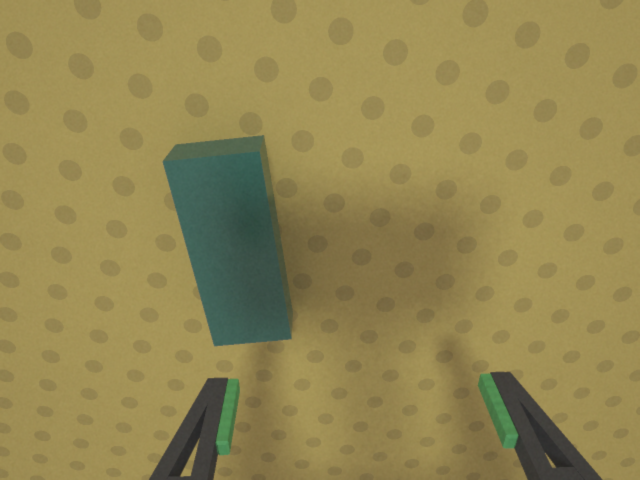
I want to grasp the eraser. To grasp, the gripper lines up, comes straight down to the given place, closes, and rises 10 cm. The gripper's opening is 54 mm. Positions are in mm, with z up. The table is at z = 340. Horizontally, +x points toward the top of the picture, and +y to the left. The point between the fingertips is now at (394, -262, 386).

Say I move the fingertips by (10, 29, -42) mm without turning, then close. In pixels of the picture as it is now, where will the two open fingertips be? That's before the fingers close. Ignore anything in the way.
(155, 249) and (341, 246)

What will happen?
It's held firmly, and lifts cleanly.
